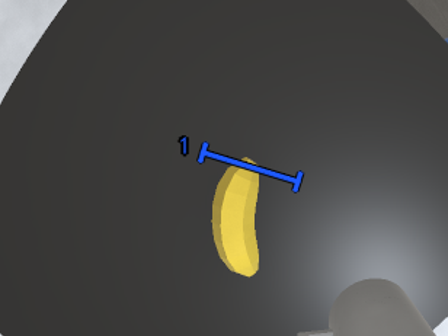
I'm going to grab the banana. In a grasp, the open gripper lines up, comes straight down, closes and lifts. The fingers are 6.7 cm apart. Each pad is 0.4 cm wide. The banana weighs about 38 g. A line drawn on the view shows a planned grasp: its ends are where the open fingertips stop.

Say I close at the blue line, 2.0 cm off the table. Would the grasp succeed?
No
